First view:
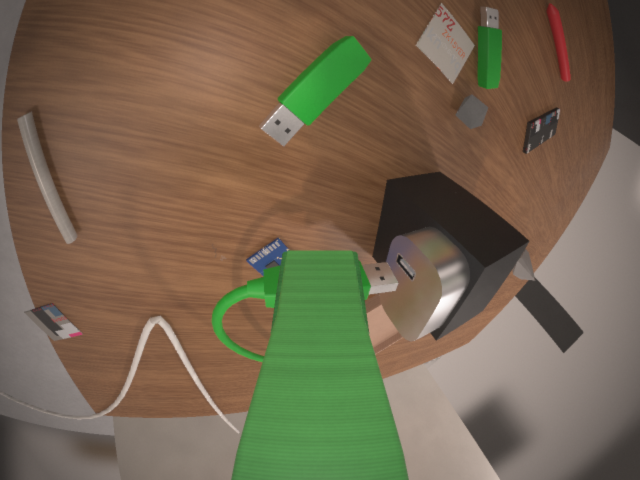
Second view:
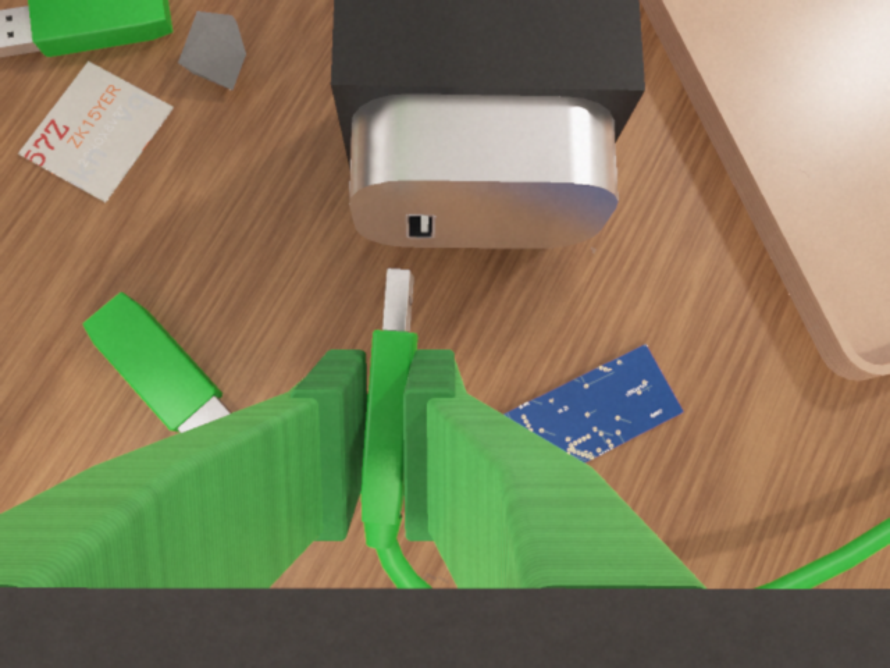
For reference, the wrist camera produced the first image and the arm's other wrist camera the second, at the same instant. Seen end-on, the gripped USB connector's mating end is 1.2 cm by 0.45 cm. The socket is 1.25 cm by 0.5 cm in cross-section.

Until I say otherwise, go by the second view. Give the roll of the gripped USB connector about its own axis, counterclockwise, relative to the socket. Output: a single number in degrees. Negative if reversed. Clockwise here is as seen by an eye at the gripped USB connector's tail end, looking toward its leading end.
2

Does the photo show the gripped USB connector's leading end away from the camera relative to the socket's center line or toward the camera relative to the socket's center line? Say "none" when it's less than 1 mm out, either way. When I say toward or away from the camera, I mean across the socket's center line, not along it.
toward

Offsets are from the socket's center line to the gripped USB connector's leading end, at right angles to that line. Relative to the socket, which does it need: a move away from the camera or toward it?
away

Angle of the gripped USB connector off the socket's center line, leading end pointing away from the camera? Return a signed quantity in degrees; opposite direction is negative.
-12

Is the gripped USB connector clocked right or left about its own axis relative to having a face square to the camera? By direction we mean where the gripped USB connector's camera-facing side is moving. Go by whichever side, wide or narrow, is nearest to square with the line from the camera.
left

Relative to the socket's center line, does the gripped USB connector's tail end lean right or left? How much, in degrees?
left, 4°

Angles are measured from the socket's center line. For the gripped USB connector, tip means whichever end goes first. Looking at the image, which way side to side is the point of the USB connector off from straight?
Right
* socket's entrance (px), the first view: [405, 266]
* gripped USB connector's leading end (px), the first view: [391, 276]
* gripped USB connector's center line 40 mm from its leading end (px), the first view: [289, 286]
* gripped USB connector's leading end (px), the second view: [401, 272]
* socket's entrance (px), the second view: [420, 227]
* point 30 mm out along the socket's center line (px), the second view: [419, 366]
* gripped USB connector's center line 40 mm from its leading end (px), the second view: [386, 470]
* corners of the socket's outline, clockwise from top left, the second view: [408, 215], [432, 215], [431, 237], [409, 237]
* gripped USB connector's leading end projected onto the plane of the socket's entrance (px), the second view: [401, 219]
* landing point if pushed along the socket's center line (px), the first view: [413, 267]

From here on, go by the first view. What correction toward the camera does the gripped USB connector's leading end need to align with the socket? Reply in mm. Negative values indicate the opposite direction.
-5.6

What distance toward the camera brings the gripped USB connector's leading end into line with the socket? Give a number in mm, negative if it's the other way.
-5.6
